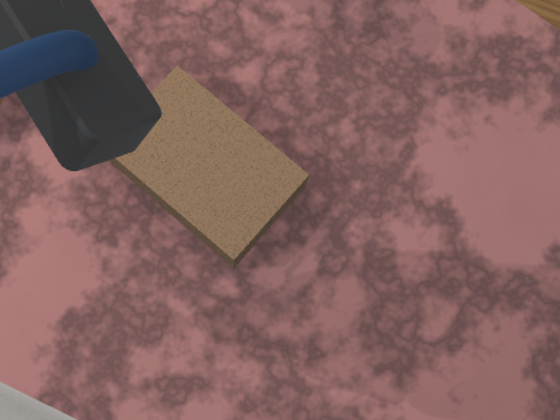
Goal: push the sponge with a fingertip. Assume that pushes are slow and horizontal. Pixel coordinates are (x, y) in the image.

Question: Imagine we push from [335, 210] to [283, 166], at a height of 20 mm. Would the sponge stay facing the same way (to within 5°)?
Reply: No
